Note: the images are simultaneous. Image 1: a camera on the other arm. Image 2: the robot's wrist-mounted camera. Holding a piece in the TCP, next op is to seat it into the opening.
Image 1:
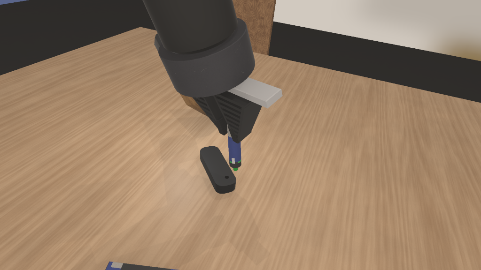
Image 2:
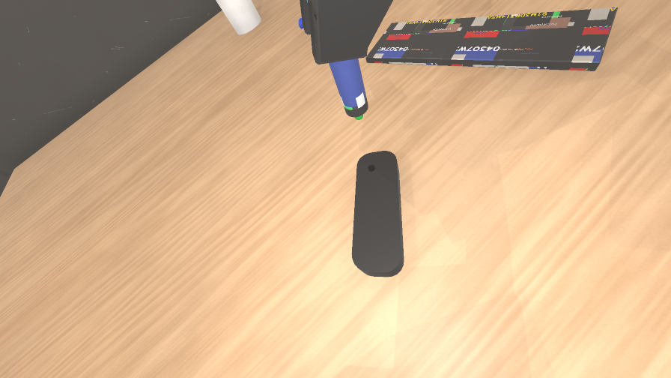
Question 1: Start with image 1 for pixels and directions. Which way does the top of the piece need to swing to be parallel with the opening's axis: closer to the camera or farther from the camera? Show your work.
If it were straight, the piece would be seen about 48° from end-on
It's seen about 52° from end-on
Its top leans 52 - 48 = 4° farther from the camera, so its leading end points closer to the camera
Answer: Closer
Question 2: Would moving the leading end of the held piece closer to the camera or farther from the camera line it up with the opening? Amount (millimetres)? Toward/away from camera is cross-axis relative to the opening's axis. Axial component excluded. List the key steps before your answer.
Image 1: leading end at [235, 169], opening at [226, 177]
Image 2: leading end at [359, 116], opening at [371, 168]
Let g be the gap along the axis, d the offset away from image 1's camera, and s the offset to the right in image 1
s ≈ 7.8 mm
In image 1 it looks 7.4 mm out along the axis: 0.72 g + 0.69 d - 0.01 s = 7.4
In image 2 it looks 25.8 mm out along the axis: 0.6 g - 0.58 d + 0.54 s = 25.8
Solving: g = 23.1 mm, d = -13.3 mm
Answer: 13.3 mm farther
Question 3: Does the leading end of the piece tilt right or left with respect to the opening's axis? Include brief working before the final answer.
Leading end at [235, 169]
20 mm back along its center line: [234, 152]
If it were straight, that would be at [237, 153]
The difference has a component of 2.5 px left
At about 1.12 px/mm, that's 2.5 / 1.12 = 2.2 mm
Its top leans asin(2.2 / 20) = 6° that way, so its leading end points right
Answer: Right
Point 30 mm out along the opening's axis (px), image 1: [228, 154]
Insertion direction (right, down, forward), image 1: [-0.09, 0.81, 0.58]
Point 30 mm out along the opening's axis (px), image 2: [356, 129]
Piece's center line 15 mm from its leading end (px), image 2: [352, 93]
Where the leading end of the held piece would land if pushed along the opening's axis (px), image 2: [369, 146]
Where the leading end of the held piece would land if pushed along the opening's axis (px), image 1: [233, 187]
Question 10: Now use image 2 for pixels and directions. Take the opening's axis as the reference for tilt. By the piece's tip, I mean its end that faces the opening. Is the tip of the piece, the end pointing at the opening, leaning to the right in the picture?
No
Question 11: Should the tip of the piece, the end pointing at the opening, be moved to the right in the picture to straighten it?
Yes
